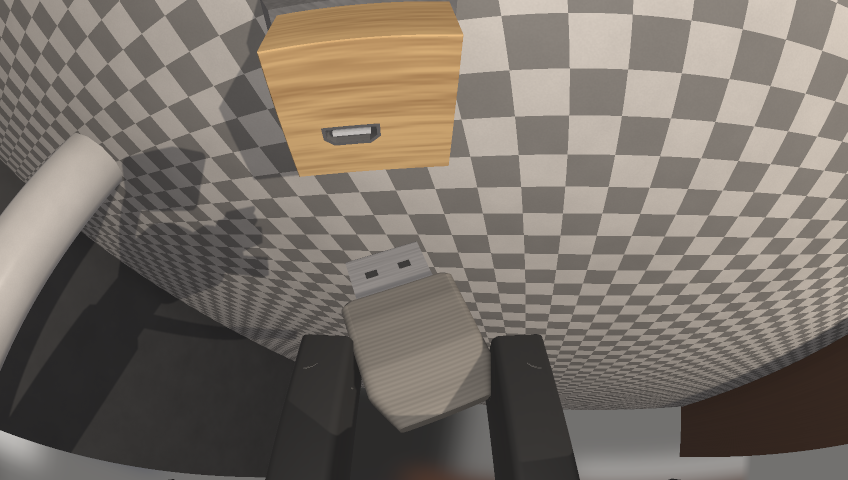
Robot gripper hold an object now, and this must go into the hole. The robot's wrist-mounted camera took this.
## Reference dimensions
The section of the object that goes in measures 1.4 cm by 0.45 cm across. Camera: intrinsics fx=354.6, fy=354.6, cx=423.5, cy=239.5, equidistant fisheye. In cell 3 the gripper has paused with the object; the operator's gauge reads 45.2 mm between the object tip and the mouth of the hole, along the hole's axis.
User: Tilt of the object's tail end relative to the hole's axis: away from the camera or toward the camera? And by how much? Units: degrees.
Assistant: Toward, 9 degrees

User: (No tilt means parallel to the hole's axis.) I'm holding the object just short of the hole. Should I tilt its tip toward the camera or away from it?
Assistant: Toward the camera.

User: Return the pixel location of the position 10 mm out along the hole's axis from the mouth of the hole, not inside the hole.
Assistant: (350, 159)

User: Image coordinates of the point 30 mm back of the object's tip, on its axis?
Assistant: (442, 407)

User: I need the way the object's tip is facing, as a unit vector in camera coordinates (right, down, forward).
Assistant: [-0.36, -0.74, 0.57]

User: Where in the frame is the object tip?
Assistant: (382, 258)

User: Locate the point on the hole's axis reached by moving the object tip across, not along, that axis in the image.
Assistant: (347, 280)

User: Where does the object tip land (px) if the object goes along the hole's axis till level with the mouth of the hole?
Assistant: (378, 107)

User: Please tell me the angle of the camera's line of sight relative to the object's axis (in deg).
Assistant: 55 degrees

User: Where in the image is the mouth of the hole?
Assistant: (351, 135)

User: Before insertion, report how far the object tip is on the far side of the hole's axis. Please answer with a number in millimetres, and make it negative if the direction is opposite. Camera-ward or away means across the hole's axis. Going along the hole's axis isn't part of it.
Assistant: -10.3

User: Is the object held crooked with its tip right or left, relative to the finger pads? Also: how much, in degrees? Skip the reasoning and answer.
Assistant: Left, 21 degrees
